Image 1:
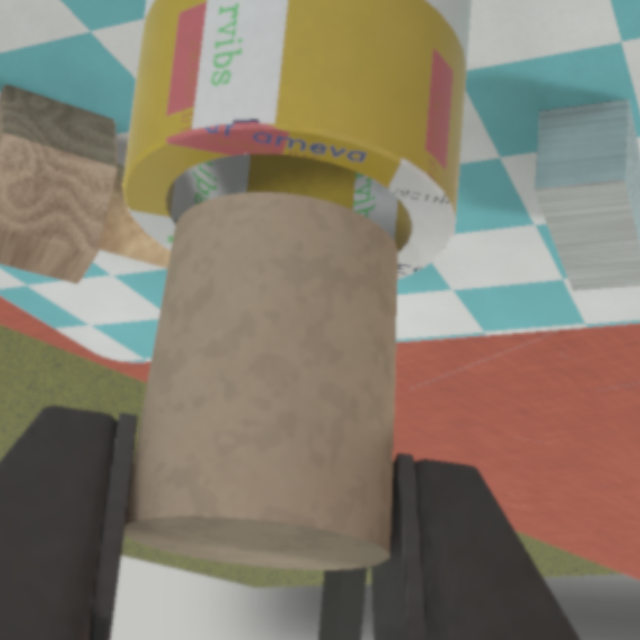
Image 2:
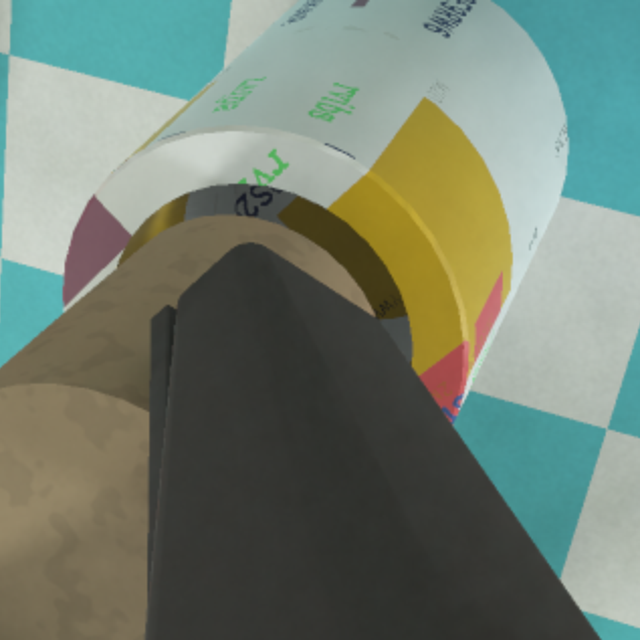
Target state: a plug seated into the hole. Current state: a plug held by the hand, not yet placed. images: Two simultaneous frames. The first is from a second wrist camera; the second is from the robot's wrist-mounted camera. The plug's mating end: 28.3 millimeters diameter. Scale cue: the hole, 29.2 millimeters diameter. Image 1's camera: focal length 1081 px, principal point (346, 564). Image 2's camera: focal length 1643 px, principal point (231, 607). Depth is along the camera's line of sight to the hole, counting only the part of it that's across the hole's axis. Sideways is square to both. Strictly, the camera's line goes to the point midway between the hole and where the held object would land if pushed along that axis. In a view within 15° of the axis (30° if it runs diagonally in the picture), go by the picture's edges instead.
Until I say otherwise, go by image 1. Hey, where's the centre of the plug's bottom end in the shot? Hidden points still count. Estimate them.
(286, 249)
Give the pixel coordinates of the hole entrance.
(289, 220)
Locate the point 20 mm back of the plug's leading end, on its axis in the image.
(270, 411)
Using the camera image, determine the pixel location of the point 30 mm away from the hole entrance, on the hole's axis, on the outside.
(264, 465)
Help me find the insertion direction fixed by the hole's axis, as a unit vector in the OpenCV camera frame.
[0.09, -0.98, 0.17]
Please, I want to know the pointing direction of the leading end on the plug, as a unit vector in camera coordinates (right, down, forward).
[0.08, -0.98, 0.16]
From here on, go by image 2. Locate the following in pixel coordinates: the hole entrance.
(257, 337)
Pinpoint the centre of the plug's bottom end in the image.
(244, 355)
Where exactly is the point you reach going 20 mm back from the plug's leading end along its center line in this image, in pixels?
(164, 463)
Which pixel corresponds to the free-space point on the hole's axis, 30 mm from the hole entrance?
(135, 503)
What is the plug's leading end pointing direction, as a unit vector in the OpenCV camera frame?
[0.33, -0.55, 0.76]
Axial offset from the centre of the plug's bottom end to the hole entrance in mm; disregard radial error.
4 mm
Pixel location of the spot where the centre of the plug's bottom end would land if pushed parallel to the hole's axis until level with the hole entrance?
(257, 337)
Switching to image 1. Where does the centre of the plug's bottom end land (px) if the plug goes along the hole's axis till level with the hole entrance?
(289, 220)
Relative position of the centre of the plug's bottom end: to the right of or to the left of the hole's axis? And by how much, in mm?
0 mm
